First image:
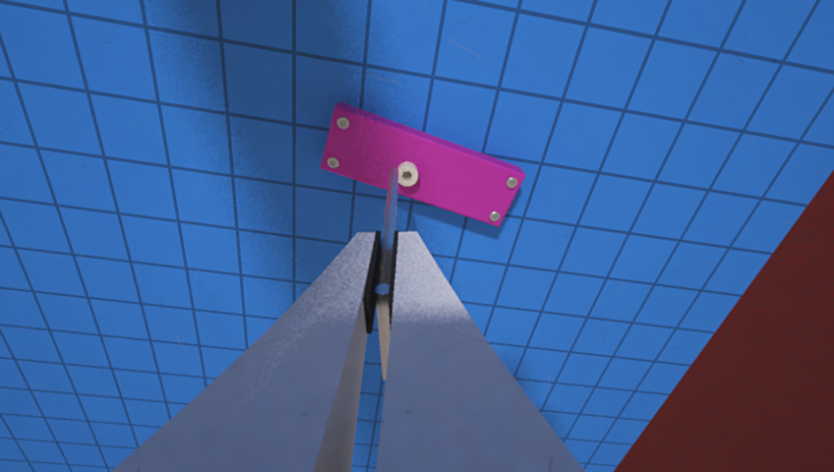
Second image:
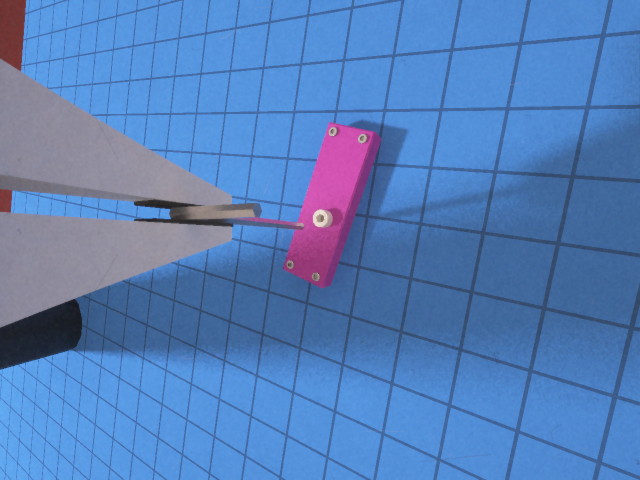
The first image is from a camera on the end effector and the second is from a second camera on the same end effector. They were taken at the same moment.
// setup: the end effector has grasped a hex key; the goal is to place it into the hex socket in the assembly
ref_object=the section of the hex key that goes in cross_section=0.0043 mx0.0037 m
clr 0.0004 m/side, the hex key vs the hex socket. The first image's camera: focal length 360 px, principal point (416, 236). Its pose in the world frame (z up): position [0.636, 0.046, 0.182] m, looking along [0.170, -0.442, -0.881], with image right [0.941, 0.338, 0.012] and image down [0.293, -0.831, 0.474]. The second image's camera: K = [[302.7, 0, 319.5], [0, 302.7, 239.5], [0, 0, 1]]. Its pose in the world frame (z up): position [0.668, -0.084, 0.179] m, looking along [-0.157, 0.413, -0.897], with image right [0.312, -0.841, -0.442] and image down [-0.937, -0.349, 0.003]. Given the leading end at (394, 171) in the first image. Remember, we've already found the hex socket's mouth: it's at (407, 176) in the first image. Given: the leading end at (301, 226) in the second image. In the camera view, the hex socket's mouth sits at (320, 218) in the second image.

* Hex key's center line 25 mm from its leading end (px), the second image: (277, 224)
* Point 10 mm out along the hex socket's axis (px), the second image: (312, 217)
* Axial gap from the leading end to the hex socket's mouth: 0.0112 m
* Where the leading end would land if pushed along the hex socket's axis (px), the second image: (310, 227)
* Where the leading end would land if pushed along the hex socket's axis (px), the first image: (395, 163)
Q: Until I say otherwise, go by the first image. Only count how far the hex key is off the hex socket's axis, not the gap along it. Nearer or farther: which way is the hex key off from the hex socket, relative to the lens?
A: Nearer
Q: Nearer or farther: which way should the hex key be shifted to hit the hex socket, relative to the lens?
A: Farther
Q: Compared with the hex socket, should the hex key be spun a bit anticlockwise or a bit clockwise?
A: clockwise
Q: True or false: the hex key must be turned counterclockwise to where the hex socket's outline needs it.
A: False
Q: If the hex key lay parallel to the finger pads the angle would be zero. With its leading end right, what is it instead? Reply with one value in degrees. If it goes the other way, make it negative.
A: 0
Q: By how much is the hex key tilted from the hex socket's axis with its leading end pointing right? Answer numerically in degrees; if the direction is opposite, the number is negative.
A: -1
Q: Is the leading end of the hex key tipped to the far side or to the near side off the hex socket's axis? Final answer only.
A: Near side
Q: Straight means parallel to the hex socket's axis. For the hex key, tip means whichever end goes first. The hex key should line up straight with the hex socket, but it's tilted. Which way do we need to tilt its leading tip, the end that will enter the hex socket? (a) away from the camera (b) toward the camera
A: a
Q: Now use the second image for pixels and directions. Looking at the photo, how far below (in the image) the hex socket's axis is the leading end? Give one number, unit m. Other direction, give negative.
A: +0.0059
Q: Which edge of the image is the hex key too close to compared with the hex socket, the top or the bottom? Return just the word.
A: bottom
